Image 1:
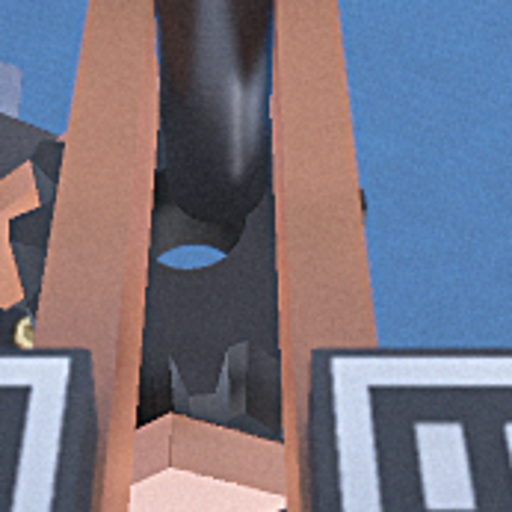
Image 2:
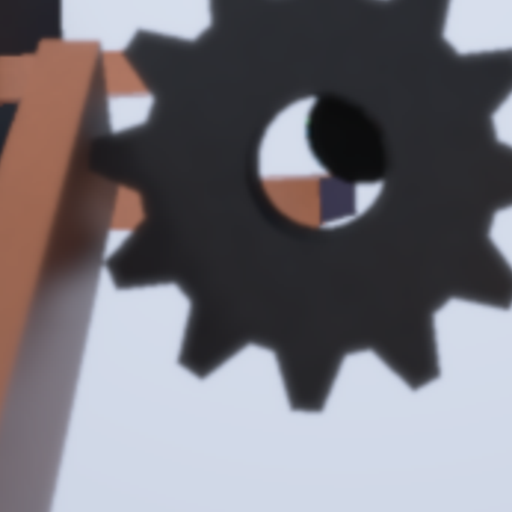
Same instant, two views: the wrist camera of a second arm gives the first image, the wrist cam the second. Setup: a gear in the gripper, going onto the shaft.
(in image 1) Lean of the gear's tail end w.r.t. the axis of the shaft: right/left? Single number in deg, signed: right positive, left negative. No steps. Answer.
0
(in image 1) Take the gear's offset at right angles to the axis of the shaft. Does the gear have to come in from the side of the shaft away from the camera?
No
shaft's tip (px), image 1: [217, 177]
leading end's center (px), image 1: [189, 214]
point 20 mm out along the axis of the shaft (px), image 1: [219, 272]
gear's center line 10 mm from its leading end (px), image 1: [191, 263]
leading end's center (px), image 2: [323, 161]
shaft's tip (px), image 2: [363, 128]
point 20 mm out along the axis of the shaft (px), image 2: [368, 127]
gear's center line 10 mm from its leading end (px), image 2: [321, 164]
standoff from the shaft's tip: 0.6 mm
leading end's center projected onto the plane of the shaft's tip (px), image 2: [323, 161]
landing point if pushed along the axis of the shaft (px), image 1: [188, 211]
